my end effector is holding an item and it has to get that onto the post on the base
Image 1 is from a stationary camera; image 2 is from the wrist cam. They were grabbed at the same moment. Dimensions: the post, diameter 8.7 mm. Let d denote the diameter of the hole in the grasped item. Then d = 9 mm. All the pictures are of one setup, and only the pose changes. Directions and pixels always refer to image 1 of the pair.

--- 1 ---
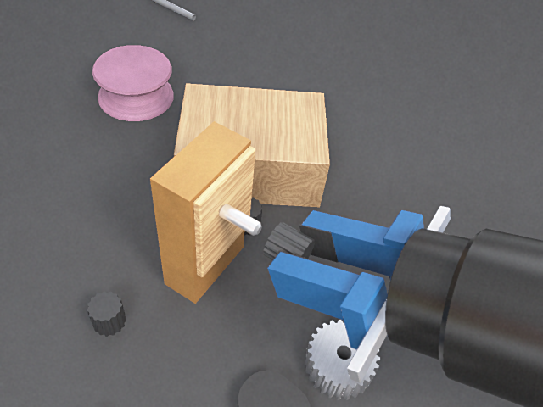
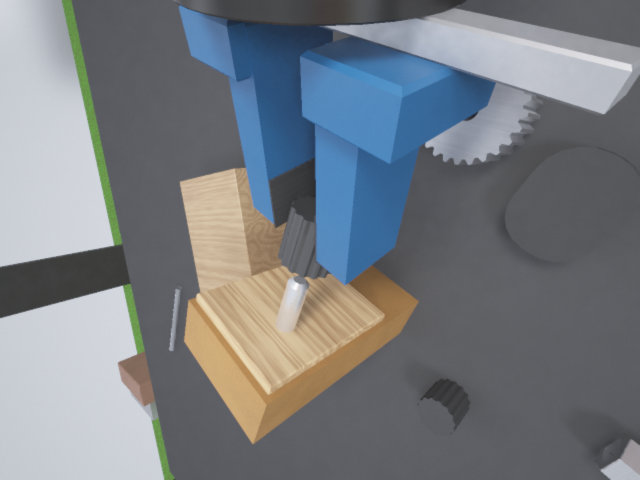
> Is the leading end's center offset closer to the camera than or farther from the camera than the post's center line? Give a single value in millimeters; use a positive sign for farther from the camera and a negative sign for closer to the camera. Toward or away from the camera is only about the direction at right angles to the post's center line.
0.0
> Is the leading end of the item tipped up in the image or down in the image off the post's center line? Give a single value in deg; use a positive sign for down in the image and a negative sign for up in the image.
0.0
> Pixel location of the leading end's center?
[273, 238]

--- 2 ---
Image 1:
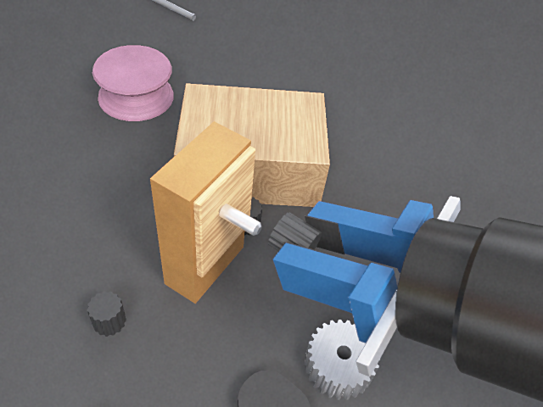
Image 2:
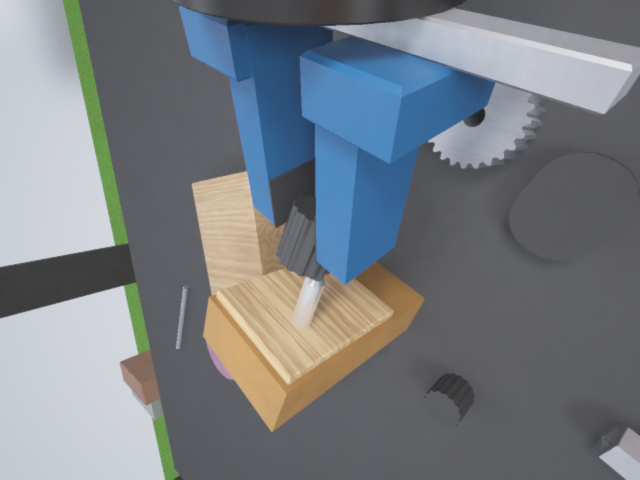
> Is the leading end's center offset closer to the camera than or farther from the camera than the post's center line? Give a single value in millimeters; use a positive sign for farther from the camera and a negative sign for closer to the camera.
-8.7
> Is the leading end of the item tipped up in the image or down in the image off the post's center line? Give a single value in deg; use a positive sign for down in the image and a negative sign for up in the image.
-3.2
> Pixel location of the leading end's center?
[279, 228]

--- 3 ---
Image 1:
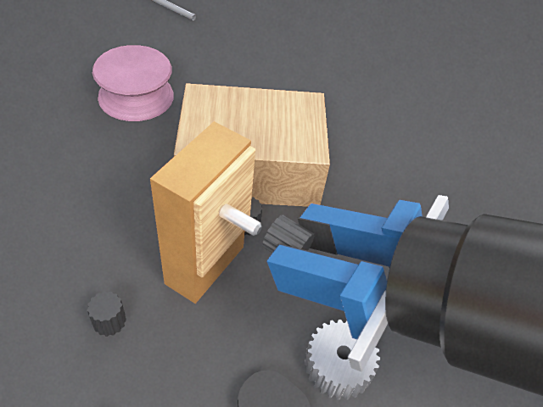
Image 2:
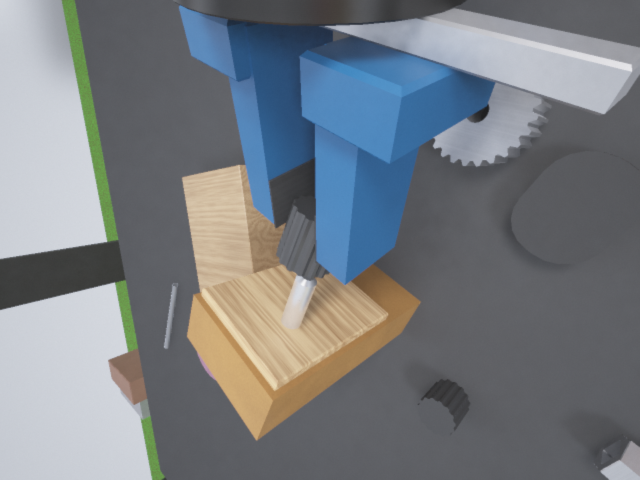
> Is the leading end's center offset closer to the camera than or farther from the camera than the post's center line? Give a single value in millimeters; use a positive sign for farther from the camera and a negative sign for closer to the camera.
-1.6
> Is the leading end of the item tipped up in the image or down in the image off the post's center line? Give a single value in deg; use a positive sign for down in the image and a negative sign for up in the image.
-1.9
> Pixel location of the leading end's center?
[273, 231]

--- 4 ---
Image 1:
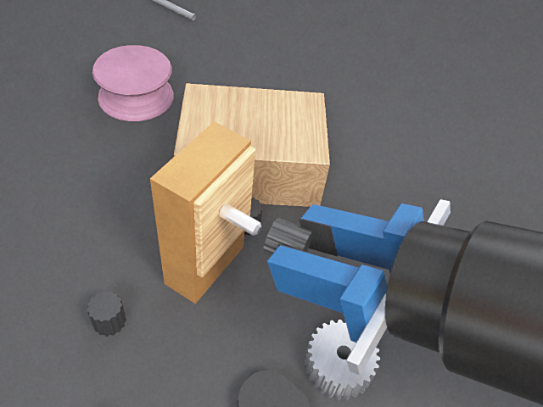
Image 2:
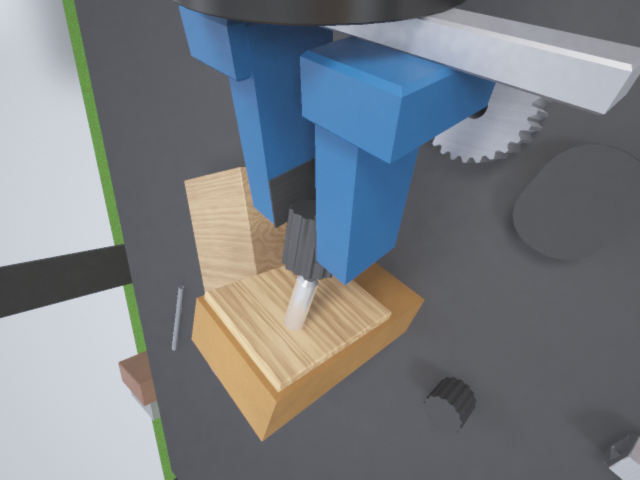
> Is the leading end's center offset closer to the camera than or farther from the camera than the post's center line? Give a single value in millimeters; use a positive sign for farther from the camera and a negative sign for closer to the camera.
-2.6
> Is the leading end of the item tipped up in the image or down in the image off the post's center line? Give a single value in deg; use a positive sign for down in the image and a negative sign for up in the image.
7.3
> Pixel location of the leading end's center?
[271, 235]

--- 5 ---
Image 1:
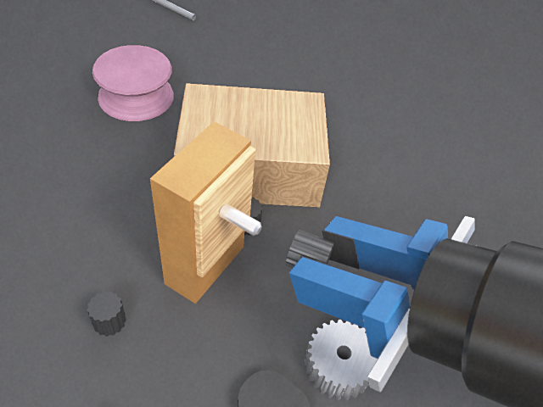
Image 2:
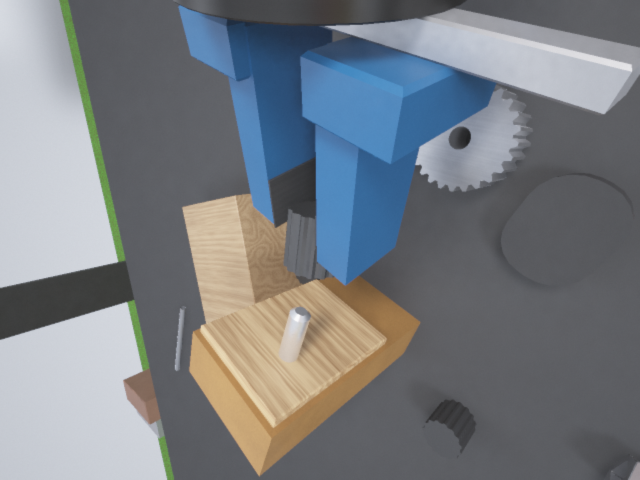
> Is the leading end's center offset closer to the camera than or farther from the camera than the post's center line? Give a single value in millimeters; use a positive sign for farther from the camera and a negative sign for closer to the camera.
1.1
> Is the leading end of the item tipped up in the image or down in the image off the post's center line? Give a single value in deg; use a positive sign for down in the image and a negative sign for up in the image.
8.9
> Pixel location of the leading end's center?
[292, 247]

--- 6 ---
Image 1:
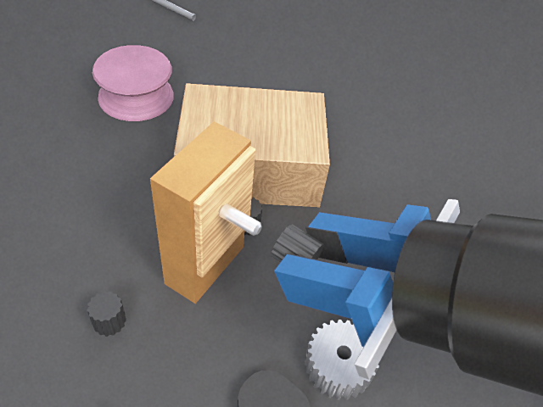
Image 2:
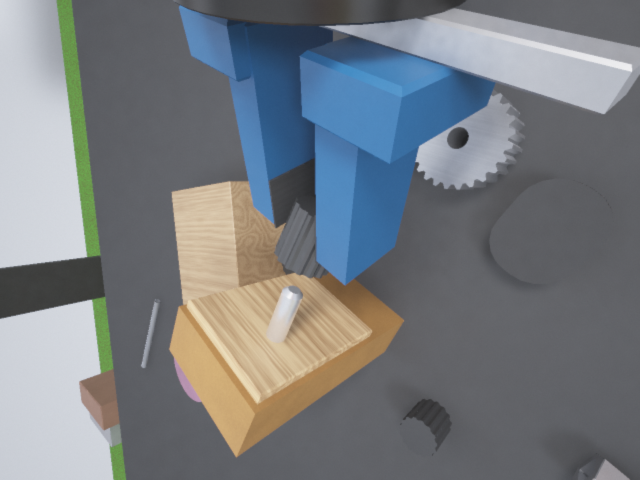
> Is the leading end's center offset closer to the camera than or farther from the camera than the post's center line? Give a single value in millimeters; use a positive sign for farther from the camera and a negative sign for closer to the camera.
-2.5
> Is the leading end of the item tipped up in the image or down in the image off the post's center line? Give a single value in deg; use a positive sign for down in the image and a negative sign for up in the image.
-2.9
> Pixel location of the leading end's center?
[282, 240]
